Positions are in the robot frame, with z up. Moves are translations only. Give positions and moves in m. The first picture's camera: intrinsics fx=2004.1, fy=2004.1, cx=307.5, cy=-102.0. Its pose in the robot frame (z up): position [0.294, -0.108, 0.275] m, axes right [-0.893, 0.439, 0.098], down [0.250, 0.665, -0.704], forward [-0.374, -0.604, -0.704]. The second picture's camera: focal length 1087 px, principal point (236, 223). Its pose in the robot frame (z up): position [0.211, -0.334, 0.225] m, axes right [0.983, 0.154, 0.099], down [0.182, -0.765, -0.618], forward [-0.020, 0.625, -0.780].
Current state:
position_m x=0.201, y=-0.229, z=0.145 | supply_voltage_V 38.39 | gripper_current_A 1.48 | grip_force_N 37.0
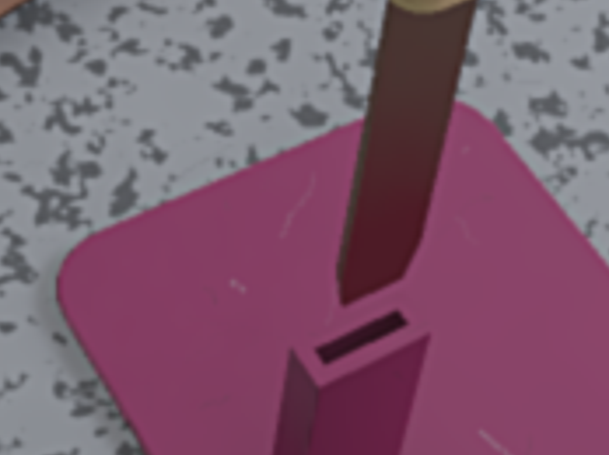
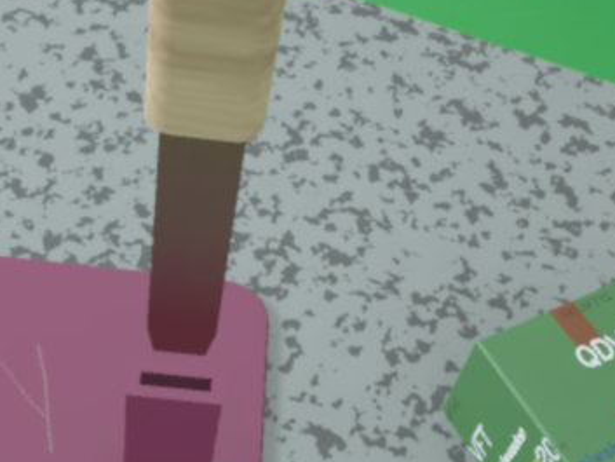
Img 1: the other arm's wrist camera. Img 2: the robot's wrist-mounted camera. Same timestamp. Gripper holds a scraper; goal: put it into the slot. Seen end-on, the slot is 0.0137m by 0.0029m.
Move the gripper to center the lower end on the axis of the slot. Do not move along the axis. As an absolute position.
x=0.201, y=-0.229, z=0.145
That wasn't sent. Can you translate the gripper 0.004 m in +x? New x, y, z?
x=0.205, y=-0.229, z=0.145
